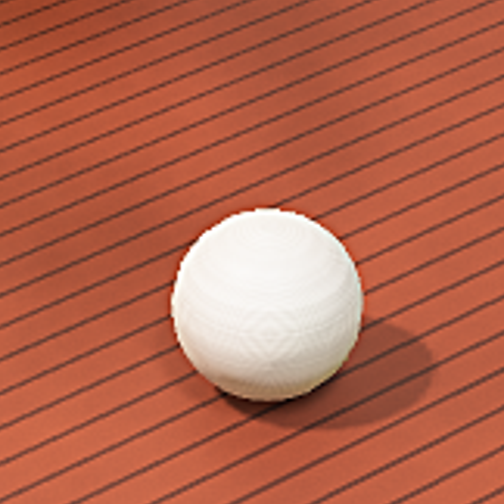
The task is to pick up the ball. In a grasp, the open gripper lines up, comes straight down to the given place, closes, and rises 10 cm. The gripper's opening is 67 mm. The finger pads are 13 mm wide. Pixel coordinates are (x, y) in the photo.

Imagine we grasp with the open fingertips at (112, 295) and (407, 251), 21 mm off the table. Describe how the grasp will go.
It's held firmly, and lifts cleanly.
